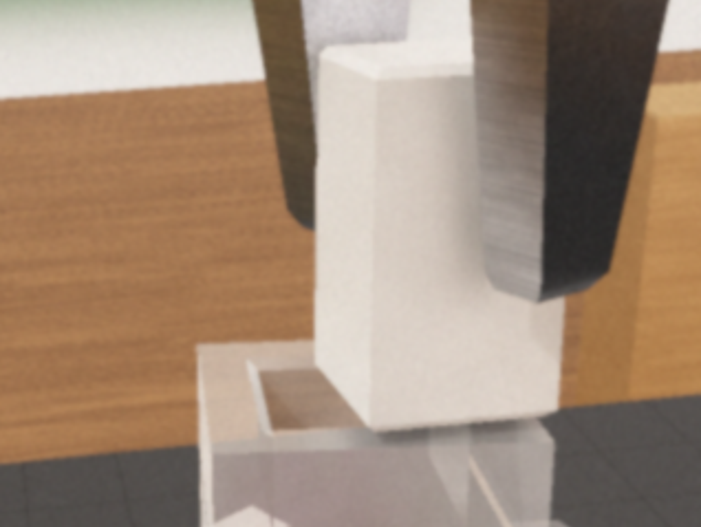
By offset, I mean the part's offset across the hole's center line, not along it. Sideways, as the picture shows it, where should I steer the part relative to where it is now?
Further left
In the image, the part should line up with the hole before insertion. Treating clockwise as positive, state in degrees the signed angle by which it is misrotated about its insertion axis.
-9°
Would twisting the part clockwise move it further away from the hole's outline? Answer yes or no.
No
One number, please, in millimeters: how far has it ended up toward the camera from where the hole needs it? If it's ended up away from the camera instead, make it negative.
+4 mm
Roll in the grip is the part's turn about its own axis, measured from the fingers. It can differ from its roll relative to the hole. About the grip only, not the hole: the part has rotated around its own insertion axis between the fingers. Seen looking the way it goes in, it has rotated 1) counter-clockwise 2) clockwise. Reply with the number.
2
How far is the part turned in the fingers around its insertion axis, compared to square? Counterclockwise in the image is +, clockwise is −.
-22°
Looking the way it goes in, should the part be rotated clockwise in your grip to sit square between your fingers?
No
